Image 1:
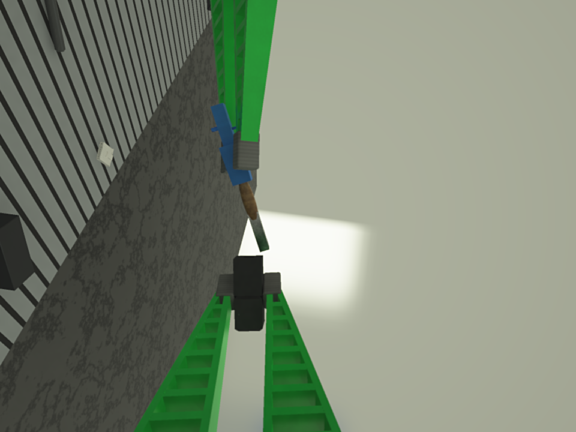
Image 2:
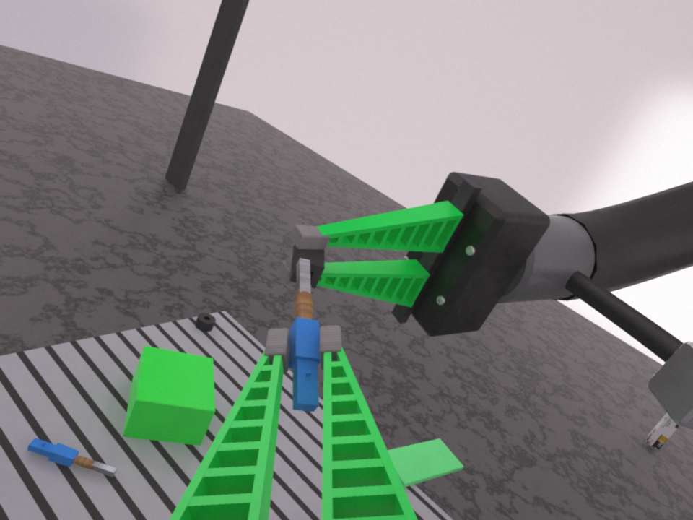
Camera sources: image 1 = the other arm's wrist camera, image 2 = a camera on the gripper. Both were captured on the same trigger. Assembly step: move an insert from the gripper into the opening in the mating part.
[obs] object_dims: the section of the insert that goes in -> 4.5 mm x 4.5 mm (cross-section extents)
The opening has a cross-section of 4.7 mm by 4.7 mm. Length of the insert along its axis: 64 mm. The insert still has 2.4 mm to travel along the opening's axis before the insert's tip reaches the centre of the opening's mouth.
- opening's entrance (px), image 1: [248, 256]
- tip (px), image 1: [264, 249]
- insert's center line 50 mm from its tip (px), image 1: [228, 138]
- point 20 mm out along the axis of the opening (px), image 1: [247, 210]
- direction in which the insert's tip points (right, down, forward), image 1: [0.29, 0.94, 0.17]
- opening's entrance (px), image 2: [307, 274]
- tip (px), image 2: [302, 262]
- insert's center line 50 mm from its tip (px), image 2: [305, 370]
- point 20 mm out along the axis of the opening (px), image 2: [306, 302]
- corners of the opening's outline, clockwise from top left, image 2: [303, 268], [314, 271], [310, 280], [300, 277]
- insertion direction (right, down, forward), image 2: [-0.04, -0.53, 0.85]
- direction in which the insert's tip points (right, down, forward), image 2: [-0.07, -0.76, 0.64]
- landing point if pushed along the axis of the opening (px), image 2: [303, 259]
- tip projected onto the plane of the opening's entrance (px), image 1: [265, 255]
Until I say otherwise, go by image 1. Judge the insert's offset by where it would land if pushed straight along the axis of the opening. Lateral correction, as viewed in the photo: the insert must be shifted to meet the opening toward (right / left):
Left
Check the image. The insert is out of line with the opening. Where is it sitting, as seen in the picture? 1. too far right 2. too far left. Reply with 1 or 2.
1
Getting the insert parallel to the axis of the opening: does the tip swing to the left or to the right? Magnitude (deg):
left, 16 degrees
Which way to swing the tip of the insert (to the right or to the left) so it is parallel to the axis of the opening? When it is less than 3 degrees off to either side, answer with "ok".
left
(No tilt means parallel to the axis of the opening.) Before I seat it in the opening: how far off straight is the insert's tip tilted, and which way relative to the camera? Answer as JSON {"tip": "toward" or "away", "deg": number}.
{"tip": "away", "deg": 7}
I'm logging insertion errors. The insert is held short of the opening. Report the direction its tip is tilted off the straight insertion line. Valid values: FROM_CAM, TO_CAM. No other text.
FROM_CAM
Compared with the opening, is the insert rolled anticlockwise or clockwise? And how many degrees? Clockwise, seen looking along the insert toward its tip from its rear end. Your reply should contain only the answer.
anticlockwise, 1 degree
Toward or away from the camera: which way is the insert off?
Away from the camera
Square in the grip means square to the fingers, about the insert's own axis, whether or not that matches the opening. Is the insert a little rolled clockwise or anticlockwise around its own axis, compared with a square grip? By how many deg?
clockwise, 24 degrees
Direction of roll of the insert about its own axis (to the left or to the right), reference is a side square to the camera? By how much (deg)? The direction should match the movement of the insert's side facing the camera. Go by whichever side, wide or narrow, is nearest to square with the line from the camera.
Unclear from this view: probably between 37 degrees left and 9 degrees right. A closer look or another angle would help.
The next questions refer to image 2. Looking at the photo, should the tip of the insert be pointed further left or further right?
It should be pointed further right.
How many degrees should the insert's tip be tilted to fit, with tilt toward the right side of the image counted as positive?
3°
